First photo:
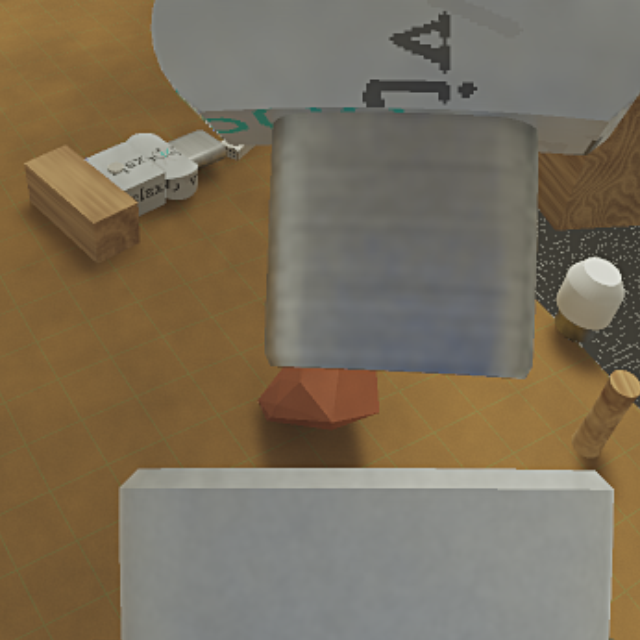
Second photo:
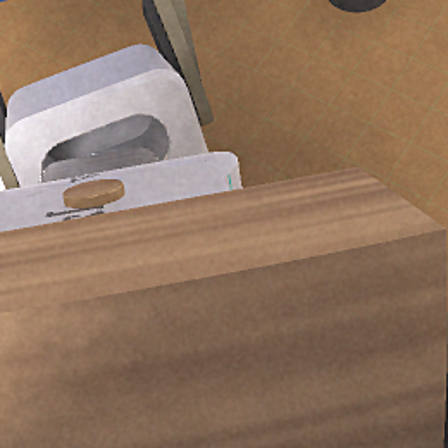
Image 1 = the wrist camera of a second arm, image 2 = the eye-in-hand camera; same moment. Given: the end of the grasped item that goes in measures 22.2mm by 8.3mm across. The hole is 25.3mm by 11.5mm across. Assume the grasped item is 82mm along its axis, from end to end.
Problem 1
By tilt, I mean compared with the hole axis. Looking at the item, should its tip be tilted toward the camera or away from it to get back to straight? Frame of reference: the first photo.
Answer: toward
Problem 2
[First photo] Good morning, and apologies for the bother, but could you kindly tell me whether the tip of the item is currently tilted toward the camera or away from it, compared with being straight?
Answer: Away
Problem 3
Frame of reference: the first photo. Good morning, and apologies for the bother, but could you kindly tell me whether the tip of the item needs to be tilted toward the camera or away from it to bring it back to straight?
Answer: Toward
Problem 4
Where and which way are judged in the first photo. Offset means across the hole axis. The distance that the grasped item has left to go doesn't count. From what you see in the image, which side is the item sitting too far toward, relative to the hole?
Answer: The right
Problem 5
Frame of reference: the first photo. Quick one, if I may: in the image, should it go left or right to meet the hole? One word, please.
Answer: left
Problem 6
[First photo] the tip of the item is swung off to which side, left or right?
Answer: left
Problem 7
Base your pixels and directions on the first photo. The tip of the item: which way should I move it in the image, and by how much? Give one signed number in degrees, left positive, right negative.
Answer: -2.8°
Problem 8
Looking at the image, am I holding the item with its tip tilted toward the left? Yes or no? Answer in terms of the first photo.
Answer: Yes
